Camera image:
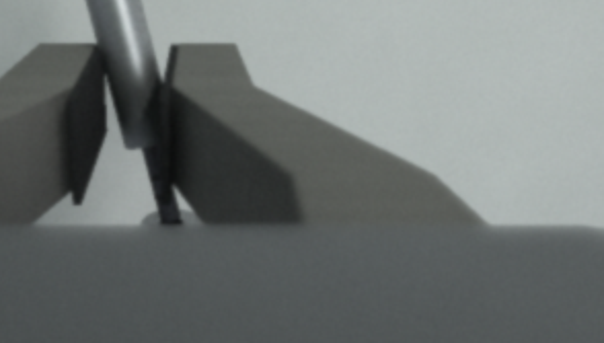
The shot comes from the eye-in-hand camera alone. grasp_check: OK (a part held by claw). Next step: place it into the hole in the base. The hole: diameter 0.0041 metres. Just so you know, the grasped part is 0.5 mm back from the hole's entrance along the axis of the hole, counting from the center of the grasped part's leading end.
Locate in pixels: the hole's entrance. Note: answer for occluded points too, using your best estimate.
(171, 223)
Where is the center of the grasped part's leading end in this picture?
(171, 221)
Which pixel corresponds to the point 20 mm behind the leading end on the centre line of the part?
(141, 105)
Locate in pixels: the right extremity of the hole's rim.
(184, 222)
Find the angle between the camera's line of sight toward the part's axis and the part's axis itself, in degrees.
72
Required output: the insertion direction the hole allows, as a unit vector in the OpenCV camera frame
[0.00, 0.96, 0.29]
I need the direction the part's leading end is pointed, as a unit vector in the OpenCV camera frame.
[0.24, 0.96, 0.15]
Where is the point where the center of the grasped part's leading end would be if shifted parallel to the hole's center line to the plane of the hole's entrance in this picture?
(171, 223)
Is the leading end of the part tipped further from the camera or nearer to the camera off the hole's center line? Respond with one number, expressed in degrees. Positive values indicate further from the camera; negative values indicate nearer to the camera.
-9
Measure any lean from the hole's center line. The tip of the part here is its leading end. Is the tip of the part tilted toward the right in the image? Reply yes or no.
yes
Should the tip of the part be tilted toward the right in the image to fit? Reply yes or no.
no
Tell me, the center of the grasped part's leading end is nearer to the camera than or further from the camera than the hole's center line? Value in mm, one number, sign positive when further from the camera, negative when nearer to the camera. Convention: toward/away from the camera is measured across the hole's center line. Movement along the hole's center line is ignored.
-0.2
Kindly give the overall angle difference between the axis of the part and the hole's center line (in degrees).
16
